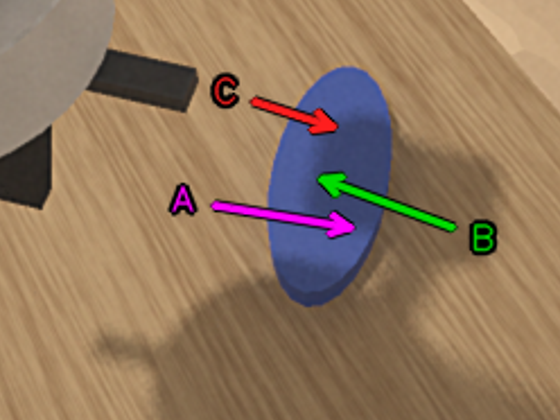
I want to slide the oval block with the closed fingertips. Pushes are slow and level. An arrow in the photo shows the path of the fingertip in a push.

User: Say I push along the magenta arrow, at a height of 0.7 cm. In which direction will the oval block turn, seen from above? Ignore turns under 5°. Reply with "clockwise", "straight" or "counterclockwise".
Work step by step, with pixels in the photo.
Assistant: The push goes from (215, 205) to (349, 227).
In the photo, it goes mostly right.
The center of mass is at (330, 180).
The push's line passes below the center of mass.
Pushing right, below the center of mass, turns it counterclockwise.
Answer: counterclockwise
